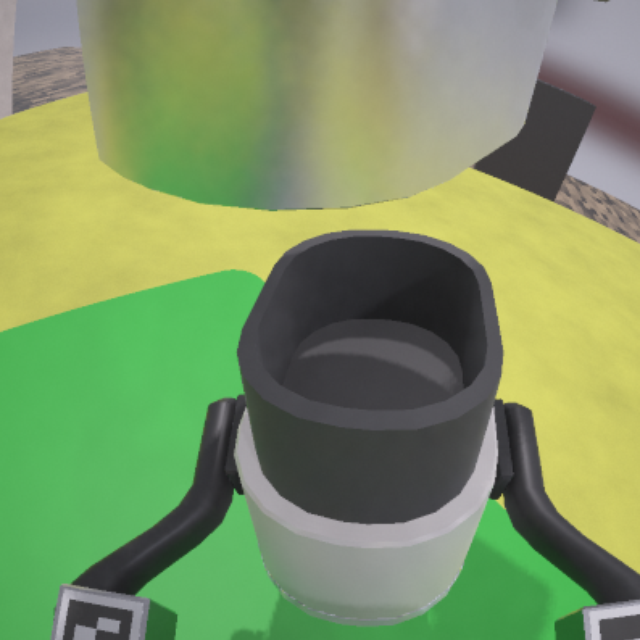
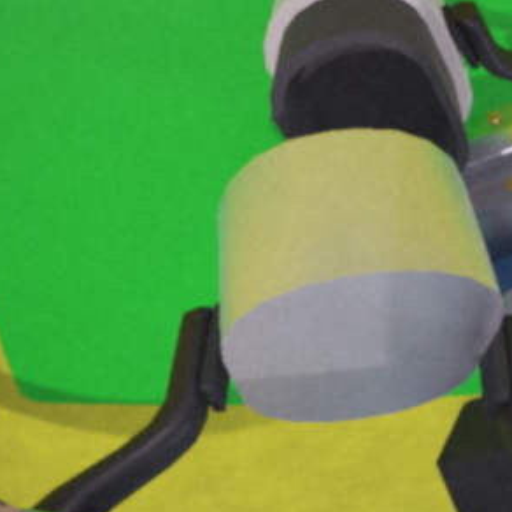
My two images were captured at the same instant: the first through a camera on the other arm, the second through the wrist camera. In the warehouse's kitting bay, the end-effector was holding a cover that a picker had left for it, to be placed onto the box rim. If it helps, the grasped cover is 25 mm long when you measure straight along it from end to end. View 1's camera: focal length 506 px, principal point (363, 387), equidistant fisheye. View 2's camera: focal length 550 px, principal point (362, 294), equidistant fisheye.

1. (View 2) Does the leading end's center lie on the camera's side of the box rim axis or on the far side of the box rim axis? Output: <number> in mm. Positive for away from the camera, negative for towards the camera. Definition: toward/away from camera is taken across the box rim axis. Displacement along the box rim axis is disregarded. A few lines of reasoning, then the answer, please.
View 2: leading end at (342, 243), box rim at (374, 131)
View 1: leading end at (329, 102), box rim at (376, 302)
Let g be the gap along the axis, d the offset away from view 2's camera, and s the offset to the right in view 2
s ≈ -6.5 mm
In view 2 it looks 20.1 mm out along the axis: 0.64 g + 0.77 d + 0.03 s = 20.1
In view 1 it looks 24.9 mm out along the axis: 0.84 g - 0.48 d - 0.27 s = 24.9
Solving: g = 28.9 mm, d = 2.3 mm
=> 2.3
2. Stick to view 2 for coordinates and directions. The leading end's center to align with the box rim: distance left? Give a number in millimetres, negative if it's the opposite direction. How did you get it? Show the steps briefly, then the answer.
Leading end at (342, 243), box rim at (374, 131)
Gap along the axis ≈ 29.1 mm
Pushed straight on, it lands at (344, 140)
Its miss has a component of 30.0 px left
Scale that way ≈ 4.6 px/mm
Offset = 30.0 / 4.6 = 6.5 mm
=> -6.5
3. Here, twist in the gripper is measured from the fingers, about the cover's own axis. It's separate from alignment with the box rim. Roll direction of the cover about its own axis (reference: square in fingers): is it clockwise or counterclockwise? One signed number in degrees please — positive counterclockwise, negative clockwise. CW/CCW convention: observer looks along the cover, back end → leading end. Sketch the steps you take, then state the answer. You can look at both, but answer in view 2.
Across its leading end, its midline runs from (229, 256) to (453, 232)
Square in the fingers, that would run from (229, 257) to (453, 231)
So it's rolled about 0°
=> 0
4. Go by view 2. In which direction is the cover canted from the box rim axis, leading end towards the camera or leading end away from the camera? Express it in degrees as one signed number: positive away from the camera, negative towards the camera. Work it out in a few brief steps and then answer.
If it were straight, the cover would be seen about 51° from end-on
It's seen about 55° from end-on
Its back end leans 55 - 51 = 4° away from the camera, so its leading end points towards the camera
=> -4
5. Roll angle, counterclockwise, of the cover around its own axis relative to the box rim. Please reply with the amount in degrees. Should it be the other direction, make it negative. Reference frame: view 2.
-28
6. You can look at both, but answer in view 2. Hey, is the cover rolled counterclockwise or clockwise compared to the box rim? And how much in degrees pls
28° clockwise
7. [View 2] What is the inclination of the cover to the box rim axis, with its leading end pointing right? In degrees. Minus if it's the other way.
-8
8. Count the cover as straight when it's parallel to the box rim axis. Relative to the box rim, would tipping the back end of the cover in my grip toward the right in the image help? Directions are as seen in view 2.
No
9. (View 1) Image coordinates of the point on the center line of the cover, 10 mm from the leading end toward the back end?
(336, 26)
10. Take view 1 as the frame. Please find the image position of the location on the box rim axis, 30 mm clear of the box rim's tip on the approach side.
(385, 98)
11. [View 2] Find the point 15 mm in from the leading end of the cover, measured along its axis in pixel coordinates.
(354, 315)
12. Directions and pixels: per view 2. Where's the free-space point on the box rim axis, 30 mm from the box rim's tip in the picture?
(378, 238)
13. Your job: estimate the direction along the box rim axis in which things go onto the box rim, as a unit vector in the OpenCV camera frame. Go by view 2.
[-0.01, -0.83, 0.55]
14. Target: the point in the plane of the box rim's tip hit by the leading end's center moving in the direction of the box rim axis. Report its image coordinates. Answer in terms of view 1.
(331, 296)
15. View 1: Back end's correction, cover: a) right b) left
b
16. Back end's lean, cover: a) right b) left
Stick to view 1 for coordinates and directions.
a
